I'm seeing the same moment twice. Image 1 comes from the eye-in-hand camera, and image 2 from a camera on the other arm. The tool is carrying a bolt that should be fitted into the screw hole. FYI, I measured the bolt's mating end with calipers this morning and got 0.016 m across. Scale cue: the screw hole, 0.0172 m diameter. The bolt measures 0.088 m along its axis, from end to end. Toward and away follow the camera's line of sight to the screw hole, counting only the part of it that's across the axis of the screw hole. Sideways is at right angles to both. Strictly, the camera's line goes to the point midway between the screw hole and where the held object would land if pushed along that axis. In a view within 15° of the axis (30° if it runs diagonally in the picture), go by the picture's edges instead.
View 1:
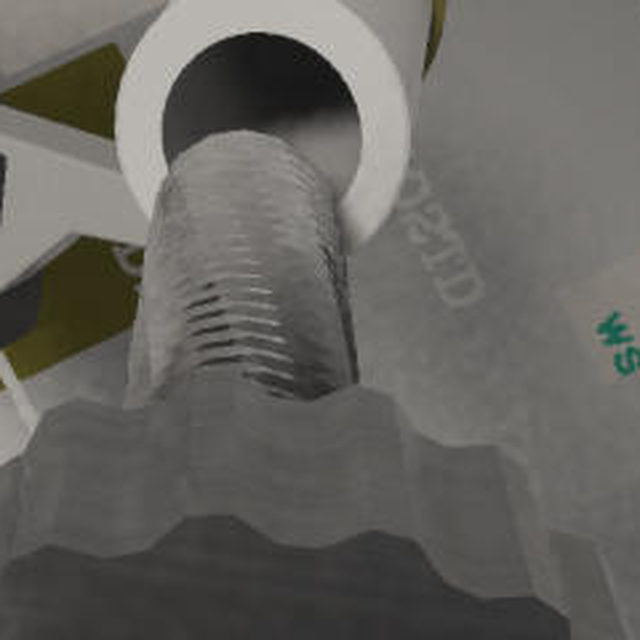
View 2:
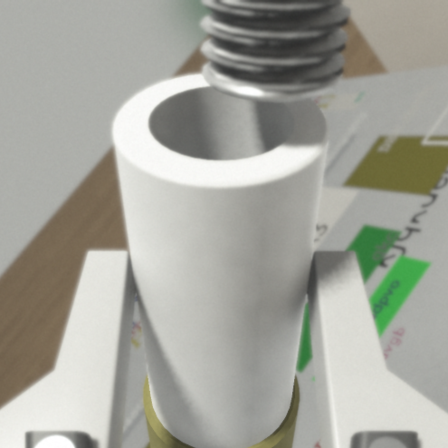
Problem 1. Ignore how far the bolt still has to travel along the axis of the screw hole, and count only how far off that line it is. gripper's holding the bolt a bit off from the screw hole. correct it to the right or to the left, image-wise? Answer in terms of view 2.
to the left
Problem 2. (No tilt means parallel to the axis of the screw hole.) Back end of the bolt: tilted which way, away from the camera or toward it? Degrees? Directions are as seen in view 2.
Away from the camera, 7°
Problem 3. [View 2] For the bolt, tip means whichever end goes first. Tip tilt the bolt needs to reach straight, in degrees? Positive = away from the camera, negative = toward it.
+7°
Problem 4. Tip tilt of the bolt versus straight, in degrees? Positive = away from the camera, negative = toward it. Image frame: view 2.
-7°
